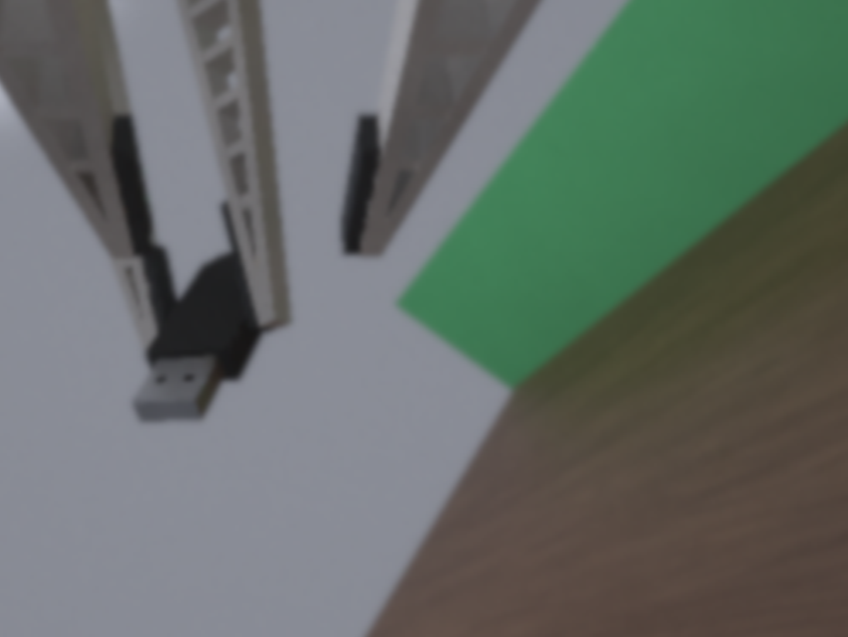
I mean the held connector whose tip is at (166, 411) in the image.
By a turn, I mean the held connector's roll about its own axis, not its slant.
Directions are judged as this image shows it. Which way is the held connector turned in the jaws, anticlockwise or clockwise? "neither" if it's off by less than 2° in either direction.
Clockwise

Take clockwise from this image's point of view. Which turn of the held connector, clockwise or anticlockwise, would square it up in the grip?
Anticlockwise

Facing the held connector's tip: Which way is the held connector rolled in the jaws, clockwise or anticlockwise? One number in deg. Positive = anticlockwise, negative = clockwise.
-18

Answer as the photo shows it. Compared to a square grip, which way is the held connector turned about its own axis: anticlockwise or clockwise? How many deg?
18° clockwise
